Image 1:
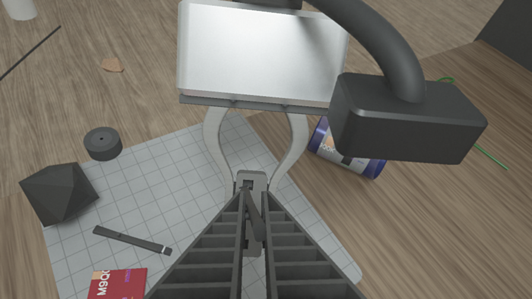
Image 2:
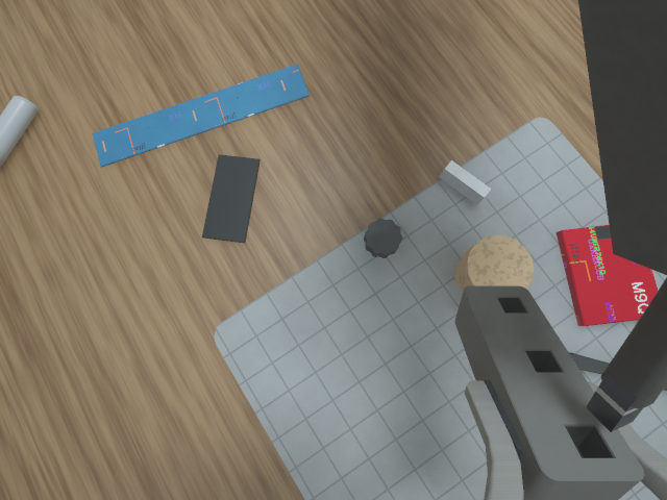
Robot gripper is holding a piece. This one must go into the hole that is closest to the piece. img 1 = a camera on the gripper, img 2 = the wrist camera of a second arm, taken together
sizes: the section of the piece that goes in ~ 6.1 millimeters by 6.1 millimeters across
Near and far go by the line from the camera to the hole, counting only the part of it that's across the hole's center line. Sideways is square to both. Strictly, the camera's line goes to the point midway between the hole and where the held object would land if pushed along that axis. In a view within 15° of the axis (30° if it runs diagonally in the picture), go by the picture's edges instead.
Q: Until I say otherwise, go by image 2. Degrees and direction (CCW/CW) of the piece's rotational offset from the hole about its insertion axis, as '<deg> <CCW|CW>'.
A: 19 CCW
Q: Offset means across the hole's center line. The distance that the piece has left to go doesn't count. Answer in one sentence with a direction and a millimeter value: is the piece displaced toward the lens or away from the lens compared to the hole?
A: It is displaced 3.4 mm away from the lens.
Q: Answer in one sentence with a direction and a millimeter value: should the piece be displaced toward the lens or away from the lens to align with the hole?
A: It should be displaced 3.4 mm toward the lens.
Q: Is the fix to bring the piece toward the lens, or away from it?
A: Toward the lens, 3.4 mm.
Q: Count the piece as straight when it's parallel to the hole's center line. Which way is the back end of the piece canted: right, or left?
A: It's canted left.
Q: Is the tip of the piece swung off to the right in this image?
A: Yes.
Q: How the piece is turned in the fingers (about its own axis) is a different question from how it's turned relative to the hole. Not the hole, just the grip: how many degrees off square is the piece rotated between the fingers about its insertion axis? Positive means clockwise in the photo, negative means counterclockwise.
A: -14°
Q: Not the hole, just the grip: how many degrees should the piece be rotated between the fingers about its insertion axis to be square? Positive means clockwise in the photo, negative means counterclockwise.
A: 14°
